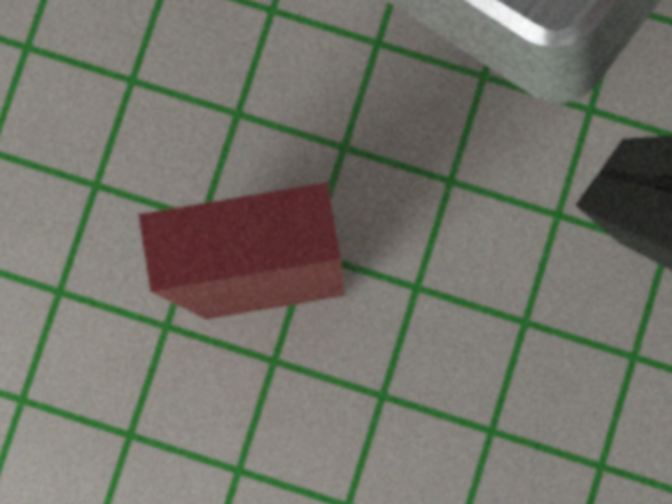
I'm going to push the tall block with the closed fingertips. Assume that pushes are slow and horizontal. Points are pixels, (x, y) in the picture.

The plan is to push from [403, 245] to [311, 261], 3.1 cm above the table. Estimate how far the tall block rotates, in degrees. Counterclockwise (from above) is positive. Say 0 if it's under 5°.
0

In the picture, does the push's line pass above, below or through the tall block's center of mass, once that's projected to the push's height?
Through it

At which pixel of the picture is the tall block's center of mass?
[257, 261]

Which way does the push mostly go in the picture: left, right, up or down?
left
